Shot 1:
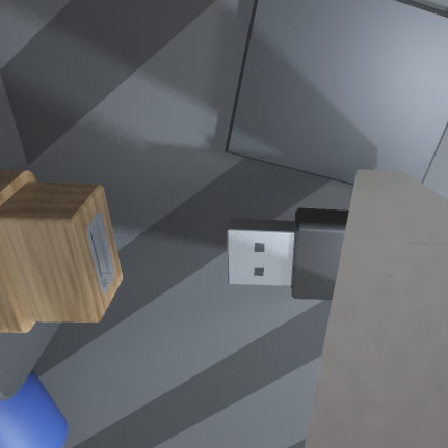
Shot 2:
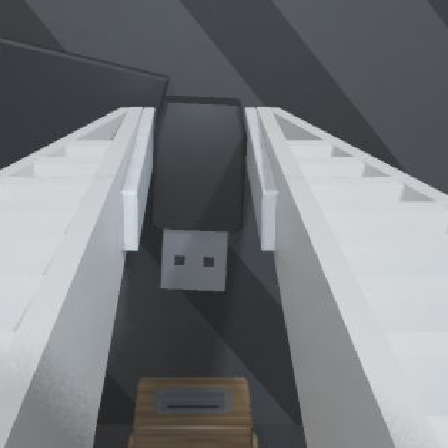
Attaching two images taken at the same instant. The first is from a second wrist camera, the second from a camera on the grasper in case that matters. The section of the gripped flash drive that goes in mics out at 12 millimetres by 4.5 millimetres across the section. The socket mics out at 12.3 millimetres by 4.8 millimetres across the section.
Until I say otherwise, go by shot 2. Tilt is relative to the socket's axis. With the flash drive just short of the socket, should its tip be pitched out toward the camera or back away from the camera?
Back away from the camera
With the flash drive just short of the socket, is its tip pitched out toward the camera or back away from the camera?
Out toward the camera
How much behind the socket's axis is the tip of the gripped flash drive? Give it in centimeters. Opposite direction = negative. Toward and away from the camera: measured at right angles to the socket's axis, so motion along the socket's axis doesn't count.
0.2
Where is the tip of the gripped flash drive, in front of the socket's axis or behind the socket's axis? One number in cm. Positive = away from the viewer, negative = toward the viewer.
0.2
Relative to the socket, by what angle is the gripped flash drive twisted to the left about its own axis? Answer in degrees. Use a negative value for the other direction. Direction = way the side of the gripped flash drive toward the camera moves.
0
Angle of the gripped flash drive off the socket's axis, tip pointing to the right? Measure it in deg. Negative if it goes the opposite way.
-3
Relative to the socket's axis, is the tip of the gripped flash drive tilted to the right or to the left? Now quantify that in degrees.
left, 3°
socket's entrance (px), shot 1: (101, 253)
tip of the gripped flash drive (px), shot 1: (228, 251)
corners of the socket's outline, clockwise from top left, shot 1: (99, 217), (112, 273), (103, 288), (89, 231)
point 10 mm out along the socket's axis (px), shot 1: (157, 254)
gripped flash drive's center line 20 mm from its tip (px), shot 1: (336, 255)
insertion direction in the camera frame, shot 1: [-1.00, -0.02, -0.04]
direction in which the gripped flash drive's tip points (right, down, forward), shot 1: [-0.99, -0.04, -0.11]
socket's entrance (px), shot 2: (192, 400)
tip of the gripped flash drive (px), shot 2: (192, 285)
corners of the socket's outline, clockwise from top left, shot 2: (161, 391), (224, 391), (225, 409), (159, 409)
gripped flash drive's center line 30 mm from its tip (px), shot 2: (200, 127)
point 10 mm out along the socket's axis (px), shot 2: (192, 351)
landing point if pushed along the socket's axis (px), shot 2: (192, 394)
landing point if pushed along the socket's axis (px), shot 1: (104, 248)
